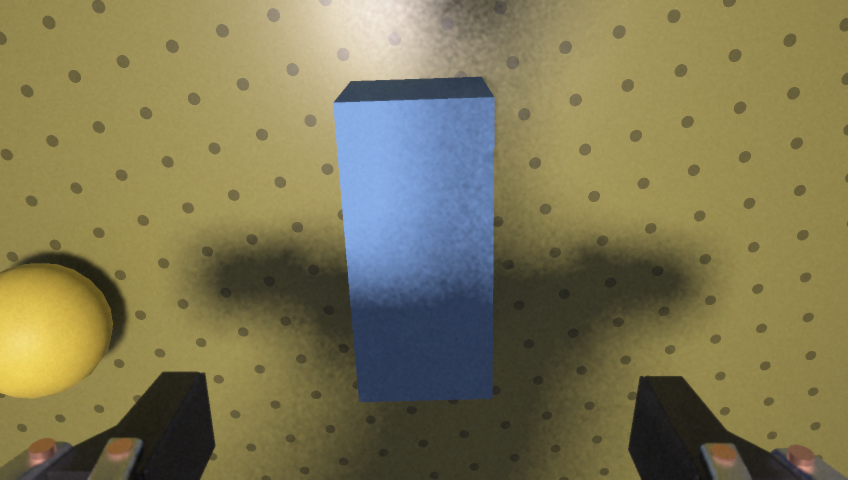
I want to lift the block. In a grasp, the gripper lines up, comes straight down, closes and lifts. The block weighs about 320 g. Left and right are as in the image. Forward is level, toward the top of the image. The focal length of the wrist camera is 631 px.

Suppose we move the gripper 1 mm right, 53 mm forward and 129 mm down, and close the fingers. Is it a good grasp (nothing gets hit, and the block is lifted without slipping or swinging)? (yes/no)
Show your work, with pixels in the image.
Open fingertips: [297, 104] and [553, 106]
Their height above the table: 10 mm
Way in: clear.
The fingers overlap it by 43 mm from their tips.
Width at the pads: 54 mm
Once gripped, the pads press on it head-on.
Weight: about 320 g
Center of mass: [420, 238], 55 mm horizontally from the middle of where it's gripped
The pads can hold that.
Answer: yes

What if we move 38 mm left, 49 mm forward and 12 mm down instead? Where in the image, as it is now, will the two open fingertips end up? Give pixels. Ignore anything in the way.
[39, 204] and [481, 208]

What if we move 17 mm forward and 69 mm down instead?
[269, 240] and [577, 243]
